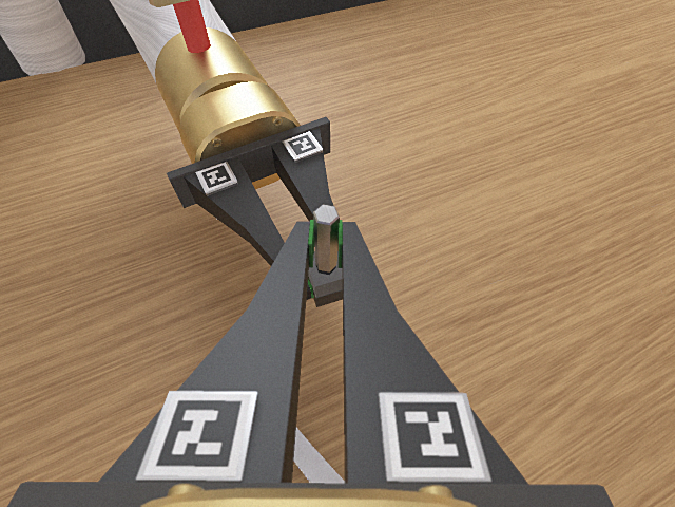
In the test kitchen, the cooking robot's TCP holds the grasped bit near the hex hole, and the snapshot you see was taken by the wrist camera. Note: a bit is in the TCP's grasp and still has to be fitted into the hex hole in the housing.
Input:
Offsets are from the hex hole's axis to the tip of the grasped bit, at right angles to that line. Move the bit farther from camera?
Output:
Yes
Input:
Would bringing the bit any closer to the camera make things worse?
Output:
Yes
